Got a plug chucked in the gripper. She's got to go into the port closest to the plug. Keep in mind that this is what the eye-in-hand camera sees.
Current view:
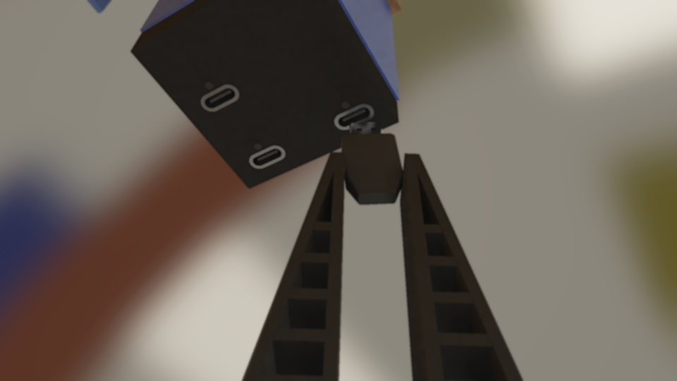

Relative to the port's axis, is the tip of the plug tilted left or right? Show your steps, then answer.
Tip at [364, 125]
20 mm back along its center line: [373, 175]
If it were straight, that would be at [365, 173]
The difference has a component of 7.9 px right
At about 4.24 px/mm, that's 7.9 / 4.24 = 1.9 mm
Its back end leans asin(1.9 / 20) = 5° that way, so its tip points left
So: Left
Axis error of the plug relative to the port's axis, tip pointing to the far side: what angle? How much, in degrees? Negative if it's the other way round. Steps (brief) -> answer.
If it were straight, the plug would be seen about 34° from end-on
It's seen about 37° from end-on
Its back end leans 37 - 34 = 3° to the far side, so its tip points to the near side
So: -3
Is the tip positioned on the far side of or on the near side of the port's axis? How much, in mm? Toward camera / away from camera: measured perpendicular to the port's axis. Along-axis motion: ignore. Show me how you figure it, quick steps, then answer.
Tip at [364, 125], port at [354, 117]
Gap along the axis ≈ 1.5 mm
Pushed straight in, it lands at [364, 122]
Its miss has a component of 5.3 px to the far side
Scale that way ≈ 3.2 px/mm
Offset = 5.3 / 3.2 = 1.7 mm
So: Far side, 1.7 mm
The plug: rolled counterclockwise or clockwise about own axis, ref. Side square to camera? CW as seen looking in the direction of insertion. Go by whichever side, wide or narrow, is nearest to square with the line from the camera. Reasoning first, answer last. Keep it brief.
Across its tip, its midline runs from [349, 126] to [380, 125]
Square to the camera, that would run from [349, 128] to [380, 122]
So it's rolled about 10° clockwise
So: Clockwise
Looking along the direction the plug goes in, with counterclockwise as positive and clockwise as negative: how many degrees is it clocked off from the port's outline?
-30°
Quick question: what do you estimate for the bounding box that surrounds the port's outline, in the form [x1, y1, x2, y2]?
[338, 107, 369, 126]
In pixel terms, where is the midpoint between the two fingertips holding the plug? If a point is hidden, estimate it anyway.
[373, 177]
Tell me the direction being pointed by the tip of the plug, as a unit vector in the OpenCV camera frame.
[-0.06, -0.68, 0.73]
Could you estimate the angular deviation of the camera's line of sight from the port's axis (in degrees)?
33 deg
